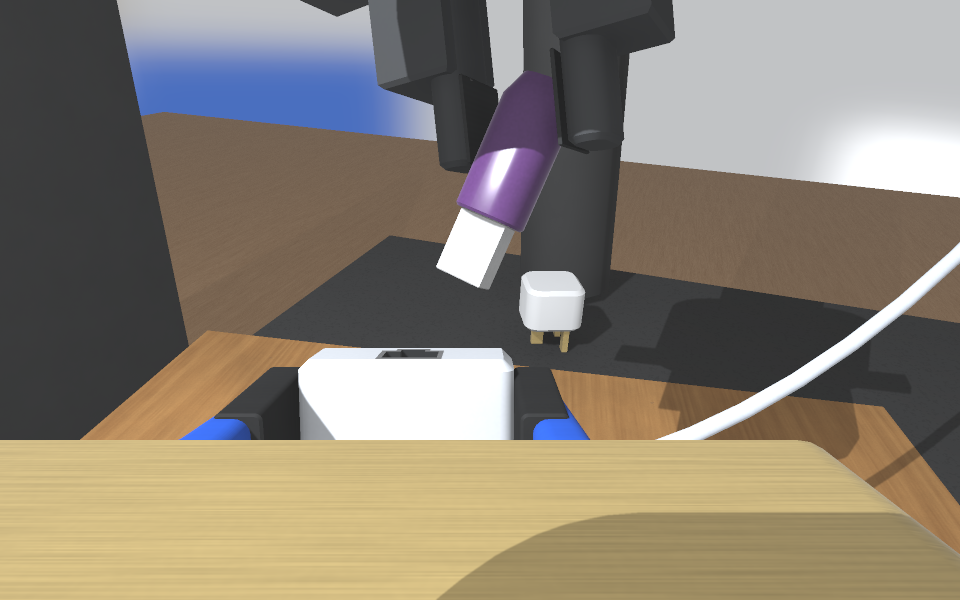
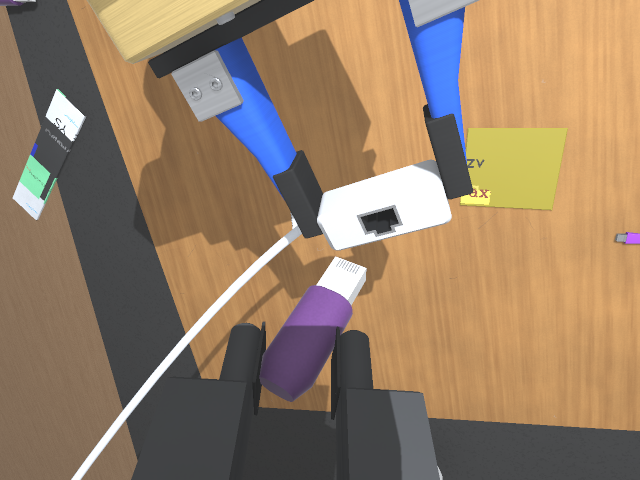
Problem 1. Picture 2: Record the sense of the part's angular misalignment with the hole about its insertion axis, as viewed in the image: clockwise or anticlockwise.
clockwise

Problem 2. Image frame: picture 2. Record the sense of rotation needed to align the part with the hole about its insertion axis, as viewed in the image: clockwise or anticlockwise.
anticlockwise

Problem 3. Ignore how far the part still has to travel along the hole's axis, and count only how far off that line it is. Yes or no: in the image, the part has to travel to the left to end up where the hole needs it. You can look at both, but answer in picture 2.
No

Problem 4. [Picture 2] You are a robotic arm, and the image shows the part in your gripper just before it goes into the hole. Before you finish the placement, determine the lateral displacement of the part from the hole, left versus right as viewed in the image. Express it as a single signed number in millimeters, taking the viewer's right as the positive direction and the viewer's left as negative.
-9.0 mm

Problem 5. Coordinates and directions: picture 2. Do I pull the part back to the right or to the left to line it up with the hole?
right

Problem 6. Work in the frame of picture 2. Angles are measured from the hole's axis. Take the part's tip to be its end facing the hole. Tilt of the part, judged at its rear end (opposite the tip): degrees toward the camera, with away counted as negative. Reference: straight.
-9°

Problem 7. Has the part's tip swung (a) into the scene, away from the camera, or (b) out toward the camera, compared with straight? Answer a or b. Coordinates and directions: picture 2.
b

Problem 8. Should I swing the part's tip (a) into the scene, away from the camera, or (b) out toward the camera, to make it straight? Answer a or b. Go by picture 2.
a

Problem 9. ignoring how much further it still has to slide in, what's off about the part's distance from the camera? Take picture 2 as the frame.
it's too far

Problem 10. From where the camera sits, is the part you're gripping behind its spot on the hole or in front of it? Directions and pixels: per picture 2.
Behind

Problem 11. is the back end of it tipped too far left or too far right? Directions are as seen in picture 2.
left

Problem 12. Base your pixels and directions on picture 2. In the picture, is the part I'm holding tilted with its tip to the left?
No
